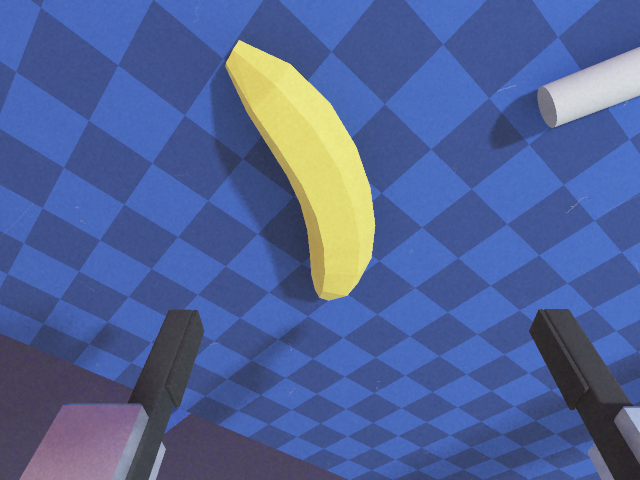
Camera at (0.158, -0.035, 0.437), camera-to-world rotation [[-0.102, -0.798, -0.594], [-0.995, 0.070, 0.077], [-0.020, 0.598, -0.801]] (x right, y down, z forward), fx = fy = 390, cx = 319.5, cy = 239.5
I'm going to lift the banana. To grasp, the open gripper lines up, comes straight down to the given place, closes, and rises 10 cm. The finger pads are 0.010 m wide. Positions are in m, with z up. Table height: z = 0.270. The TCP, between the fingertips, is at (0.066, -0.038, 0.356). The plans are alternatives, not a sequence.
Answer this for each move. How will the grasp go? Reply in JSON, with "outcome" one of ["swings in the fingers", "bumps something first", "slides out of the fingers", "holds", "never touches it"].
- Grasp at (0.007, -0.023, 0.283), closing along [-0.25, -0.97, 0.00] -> {"outcome": "slides out of the fingers"}
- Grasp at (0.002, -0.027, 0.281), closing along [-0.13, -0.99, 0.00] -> {"outcome": "slides out of the fingers"}
